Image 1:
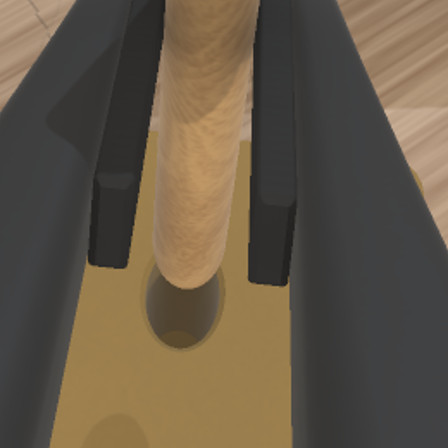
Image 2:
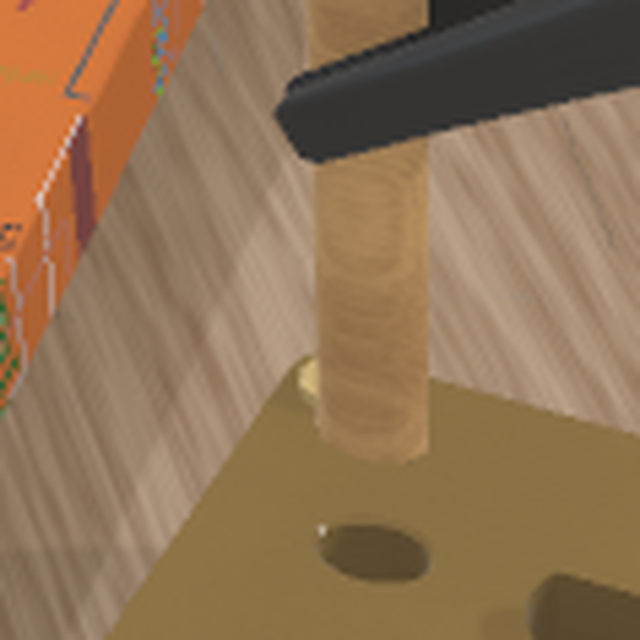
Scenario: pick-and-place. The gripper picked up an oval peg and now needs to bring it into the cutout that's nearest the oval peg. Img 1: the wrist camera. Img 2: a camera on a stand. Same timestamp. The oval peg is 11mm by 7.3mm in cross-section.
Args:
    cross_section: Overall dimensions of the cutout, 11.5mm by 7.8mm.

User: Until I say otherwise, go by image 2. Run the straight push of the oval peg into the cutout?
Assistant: Yes. It's lined up and straight, so guide it straight in.
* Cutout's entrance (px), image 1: (182,293)
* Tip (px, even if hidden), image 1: (189,238)
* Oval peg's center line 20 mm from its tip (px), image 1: (198,140)
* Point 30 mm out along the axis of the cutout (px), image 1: (194,159)
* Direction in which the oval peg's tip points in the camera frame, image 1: [-0.01, 0.63, 0.77]
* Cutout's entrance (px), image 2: (374,549)
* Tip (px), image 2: (374,438)
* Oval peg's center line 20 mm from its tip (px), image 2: (371,264)
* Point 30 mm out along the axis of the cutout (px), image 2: (370,299)
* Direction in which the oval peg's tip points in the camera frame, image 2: [0.01, 0.63, 0.78]
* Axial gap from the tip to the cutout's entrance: 13.8 mm
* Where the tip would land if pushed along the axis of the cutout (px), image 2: (375,548)
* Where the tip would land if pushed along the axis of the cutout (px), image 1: (184,294)
